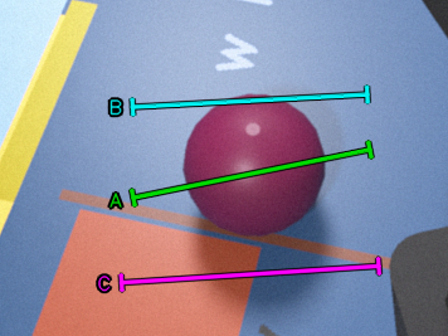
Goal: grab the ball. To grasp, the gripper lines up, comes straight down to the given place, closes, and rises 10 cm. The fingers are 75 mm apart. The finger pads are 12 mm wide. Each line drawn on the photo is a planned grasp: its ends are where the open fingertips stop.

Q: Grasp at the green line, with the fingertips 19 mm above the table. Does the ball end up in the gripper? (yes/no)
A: yes
